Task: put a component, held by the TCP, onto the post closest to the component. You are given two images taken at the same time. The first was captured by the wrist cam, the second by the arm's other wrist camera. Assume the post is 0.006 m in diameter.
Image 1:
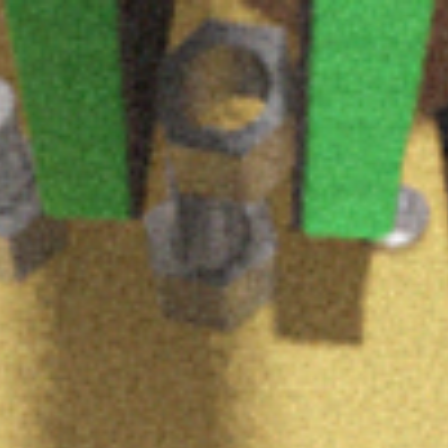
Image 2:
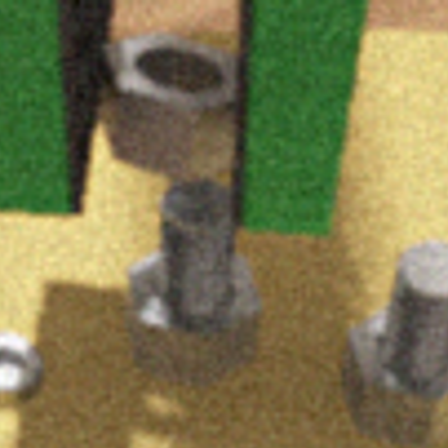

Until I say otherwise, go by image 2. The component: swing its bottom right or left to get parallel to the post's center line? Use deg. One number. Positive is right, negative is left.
5
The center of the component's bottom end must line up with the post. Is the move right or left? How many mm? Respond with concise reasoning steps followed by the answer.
Bottom at [168, 146], post at [199, 201]
Gap along the axis ≈ 2.9 mm
Pushed straight on, it lands at [166, 183]
Its miss has a component of 34.7 px left
Scale that way ≈ 13.58 px/mm
Offset = 34.7 / 13.58 = 2.6 mm
Answer: right, 2.6 mm
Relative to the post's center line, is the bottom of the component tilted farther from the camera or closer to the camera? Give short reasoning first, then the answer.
If it were straight, the component would be seen about 56° from end-on
It's seen about 65° from end-on
Its top leans 65 - 56 = 9° farther from the camera, so its bottom points closer to the camera
Answer: closer
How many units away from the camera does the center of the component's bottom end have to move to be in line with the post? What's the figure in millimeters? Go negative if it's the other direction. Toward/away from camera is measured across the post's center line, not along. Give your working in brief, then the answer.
Image 2: bottom at [168, 146], post at [199, 201]
Image 1: bottom at [235, 139], post at [204, 154]
Let g be the gap along the axis, d the offset away from image 2's camera, and s the offset to the right in image 2
s ≈ -2.6 mm
In image 2 it looks 3.3 mm out along the axis: 0.81 g + 0.59 d + 0.01 s = 3.3
In image 1 it looks 0.7 mm out along the axis: 0.72 g - 0.69 d + 0.08 s = 0.7
Solving: g = 2.9 mm, d = 1.7 mm
Answer: -1.7
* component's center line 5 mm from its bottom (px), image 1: [224, 88]
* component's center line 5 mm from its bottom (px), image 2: [179, 71]
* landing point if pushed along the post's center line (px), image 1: [237, 173]
